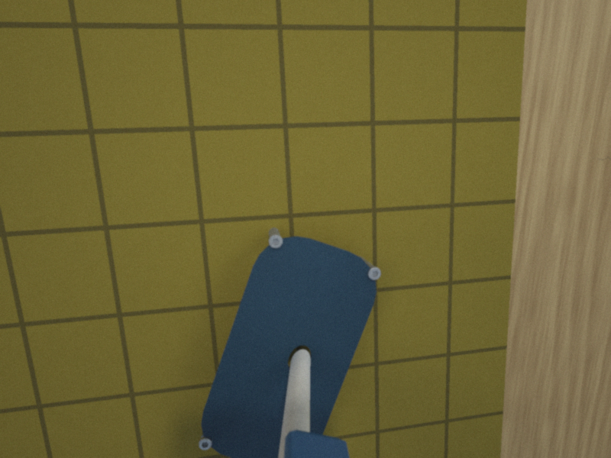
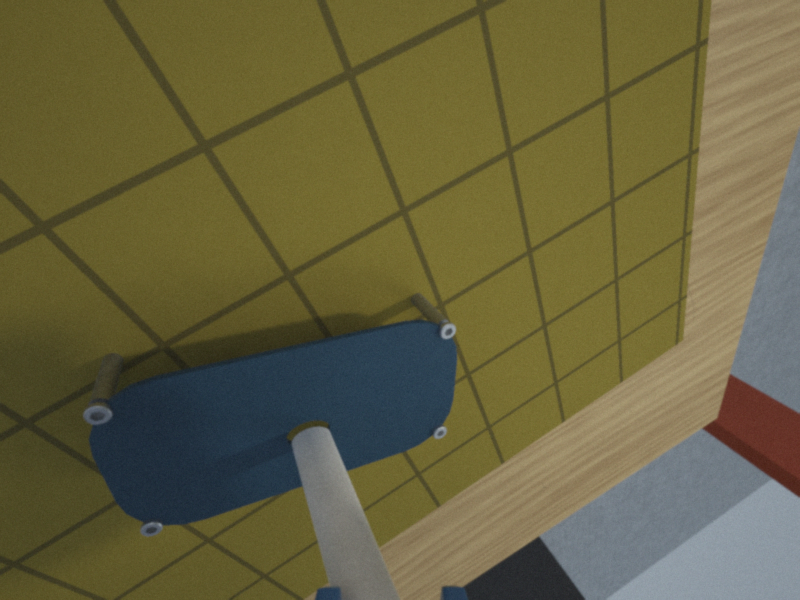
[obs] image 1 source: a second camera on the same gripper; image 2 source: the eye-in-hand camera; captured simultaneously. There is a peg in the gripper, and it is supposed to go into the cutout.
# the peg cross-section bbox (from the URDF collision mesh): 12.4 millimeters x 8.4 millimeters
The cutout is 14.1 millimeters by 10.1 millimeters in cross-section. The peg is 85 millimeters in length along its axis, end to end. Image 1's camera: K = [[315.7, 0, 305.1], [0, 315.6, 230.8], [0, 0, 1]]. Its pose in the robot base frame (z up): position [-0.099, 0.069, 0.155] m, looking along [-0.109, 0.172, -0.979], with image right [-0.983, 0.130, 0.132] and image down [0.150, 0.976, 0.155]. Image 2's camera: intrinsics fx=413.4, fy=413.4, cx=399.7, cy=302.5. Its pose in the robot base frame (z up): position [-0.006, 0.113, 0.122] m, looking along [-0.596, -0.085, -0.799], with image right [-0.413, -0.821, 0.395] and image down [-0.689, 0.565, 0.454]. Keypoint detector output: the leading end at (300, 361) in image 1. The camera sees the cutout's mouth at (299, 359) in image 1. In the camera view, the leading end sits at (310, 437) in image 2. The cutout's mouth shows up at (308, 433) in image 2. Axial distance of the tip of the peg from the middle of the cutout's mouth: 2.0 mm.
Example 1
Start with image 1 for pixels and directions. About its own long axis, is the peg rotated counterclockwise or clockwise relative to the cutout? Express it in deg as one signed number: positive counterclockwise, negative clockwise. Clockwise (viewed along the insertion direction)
0.0
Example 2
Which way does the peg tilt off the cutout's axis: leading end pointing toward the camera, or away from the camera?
away
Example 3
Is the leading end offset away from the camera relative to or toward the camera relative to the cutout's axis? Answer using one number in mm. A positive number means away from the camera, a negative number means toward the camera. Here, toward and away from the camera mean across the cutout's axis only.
-0.2
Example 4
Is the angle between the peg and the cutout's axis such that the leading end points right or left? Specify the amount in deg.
right, 8.0 degrees
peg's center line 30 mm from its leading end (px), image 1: (297, 404)
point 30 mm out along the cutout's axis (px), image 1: (308, 405)
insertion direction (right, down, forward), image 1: [-0.13, -0.15, 0.98]
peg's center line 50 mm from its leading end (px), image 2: (358, 574)
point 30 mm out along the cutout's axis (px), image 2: (333, 512)
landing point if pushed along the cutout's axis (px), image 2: (309, 433)
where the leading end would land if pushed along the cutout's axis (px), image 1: (299, 358)
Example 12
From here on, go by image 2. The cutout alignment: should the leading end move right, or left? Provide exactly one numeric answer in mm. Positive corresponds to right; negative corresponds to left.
-0.2
